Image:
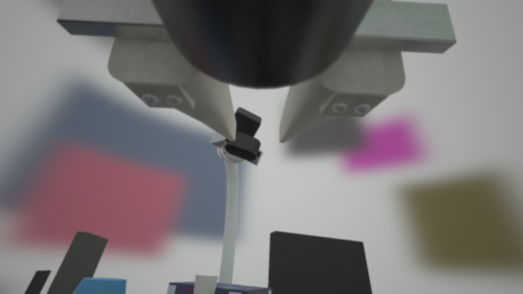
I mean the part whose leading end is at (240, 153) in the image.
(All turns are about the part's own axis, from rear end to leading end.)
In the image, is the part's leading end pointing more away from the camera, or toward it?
Toward

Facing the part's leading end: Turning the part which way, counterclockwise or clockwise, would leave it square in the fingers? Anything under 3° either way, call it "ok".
Clockwise

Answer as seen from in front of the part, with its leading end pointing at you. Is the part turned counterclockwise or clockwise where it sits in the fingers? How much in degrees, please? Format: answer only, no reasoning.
Counterclockwise, 13°
